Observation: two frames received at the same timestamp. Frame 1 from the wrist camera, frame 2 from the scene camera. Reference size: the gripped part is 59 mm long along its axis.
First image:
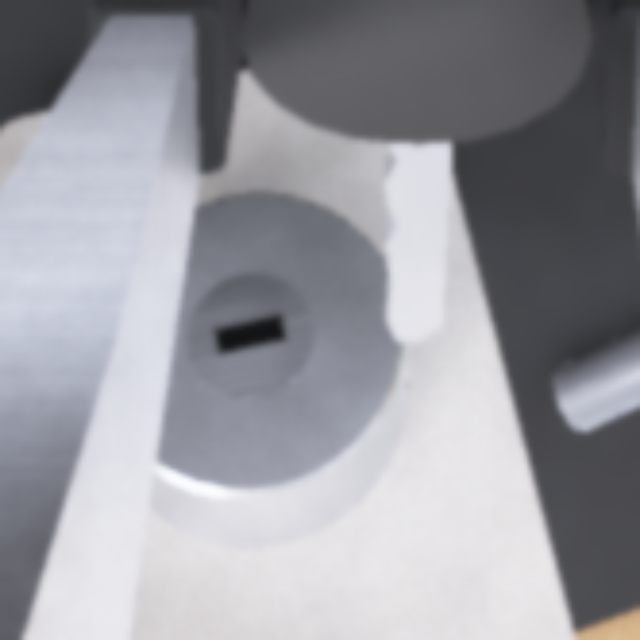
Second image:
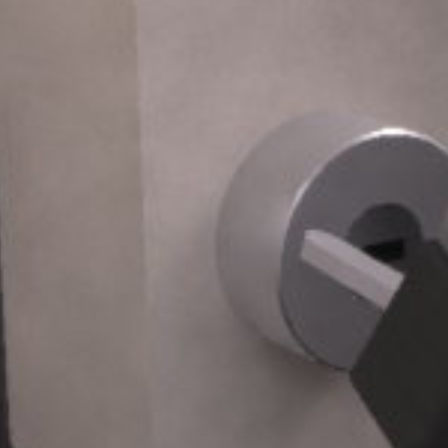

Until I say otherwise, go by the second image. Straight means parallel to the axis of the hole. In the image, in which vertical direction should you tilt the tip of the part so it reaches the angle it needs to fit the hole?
Down
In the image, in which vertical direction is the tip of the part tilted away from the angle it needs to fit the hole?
Up
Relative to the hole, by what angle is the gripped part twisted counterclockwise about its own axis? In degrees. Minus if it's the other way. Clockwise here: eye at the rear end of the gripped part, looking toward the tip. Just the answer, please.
-13.0
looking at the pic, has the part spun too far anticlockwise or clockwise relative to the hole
clockwise
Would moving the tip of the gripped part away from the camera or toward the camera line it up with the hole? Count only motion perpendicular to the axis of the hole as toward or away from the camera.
Away
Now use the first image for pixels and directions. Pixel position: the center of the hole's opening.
(250, 334)
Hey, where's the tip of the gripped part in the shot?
(407, 330)
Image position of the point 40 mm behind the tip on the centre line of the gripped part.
(415, 63)
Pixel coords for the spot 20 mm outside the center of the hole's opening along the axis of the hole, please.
(235, 235)
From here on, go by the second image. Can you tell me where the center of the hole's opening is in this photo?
(382, 253)
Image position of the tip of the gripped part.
(311, 240)
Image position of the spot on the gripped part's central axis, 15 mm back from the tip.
(385, 284)
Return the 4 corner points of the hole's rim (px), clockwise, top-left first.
(359, 247), (404, 237), (404, 258), (359, 269)
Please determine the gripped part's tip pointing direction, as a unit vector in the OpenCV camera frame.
[-0.60, -0.29, 0.74]
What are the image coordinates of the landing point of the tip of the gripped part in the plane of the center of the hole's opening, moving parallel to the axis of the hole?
(280, 228)
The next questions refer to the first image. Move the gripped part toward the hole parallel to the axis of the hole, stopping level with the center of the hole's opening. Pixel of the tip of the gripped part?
(408, 358)
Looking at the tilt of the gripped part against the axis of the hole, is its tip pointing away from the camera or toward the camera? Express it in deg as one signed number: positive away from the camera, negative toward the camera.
-5.3
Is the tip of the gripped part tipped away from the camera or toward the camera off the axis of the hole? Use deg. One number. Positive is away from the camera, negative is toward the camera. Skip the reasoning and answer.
-5.3
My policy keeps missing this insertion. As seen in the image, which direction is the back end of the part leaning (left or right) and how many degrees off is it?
Right, 2.2 degrees
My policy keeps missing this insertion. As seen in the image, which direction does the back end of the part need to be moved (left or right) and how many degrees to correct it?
Left, 2.2 degrees
